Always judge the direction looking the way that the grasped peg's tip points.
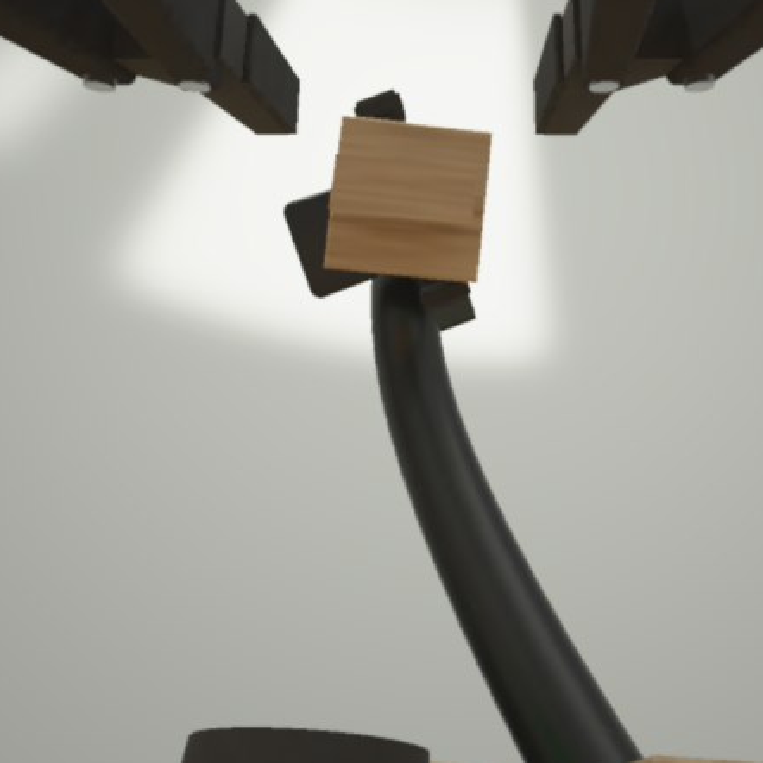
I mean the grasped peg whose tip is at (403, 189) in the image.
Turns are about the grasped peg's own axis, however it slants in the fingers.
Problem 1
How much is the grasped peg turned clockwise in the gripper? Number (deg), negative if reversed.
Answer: -26
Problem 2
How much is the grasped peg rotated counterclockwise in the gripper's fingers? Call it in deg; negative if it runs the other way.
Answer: 26
